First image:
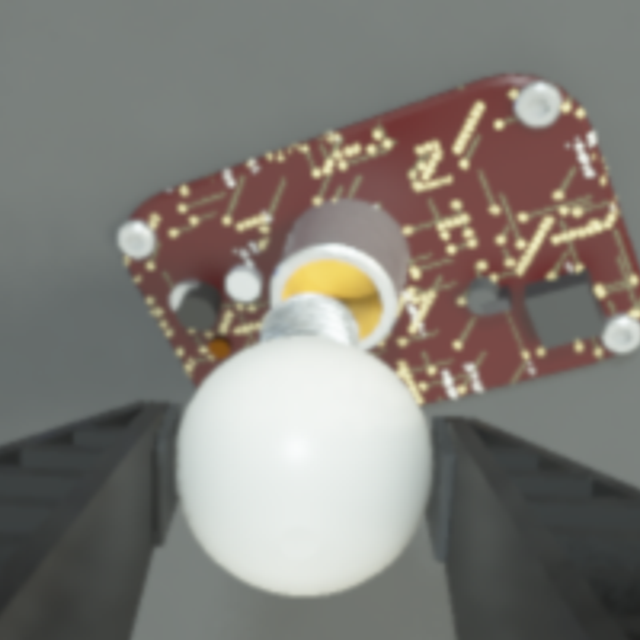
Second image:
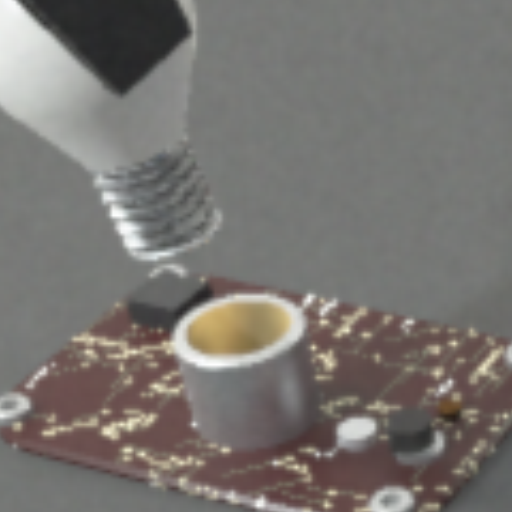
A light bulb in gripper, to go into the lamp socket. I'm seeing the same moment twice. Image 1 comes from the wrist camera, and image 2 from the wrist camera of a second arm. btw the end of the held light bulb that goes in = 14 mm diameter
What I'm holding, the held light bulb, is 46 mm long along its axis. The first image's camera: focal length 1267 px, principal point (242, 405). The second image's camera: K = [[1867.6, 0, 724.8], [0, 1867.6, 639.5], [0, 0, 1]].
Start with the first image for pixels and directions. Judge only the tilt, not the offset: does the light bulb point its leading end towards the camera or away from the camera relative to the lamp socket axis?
away

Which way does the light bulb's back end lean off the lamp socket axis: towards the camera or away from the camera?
towards

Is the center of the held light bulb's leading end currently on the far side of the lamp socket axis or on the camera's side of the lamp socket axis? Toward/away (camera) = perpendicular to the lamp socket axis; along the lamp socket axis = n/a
camera's side

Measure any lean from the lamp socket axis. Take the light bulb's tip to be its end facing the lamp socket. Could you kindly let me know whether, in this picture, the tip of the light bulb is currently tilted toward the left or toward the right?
The tip is tilted toward the left.

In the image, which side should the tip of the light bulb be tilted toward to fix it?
Right

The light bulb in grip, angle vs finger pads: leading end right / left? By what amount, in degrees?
0 deg

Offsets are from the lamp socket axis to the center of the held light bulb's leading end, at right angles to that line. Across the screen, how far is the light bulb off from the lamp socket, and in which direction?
1.6 mm to the left
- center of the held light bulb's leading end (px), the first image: (309, 336)
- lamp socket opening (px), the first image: (332, 303)
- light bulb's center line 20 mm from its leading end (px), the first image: (305, 413)
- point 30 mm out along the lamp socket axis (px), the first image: (293, 426)
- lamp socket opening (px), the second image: (238, 327)
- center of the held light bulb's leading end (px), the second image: (177, 237)
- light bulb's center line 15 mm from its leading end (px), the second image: (131, 138)
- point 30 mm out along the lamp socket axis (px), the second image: (192, 139)
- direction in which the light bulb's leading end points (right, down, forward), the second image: [0.23, 0.75, 0.62]
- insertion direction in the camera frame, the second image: [0.04, 0.74, 0.67]
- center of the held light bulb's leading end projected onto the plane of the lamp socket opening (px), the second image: (204, 343)
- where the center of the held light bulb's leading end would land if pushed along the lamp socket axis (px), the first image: (331, 270)

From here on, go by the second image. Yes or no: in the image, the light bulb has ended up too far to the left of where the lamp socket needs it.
Yes
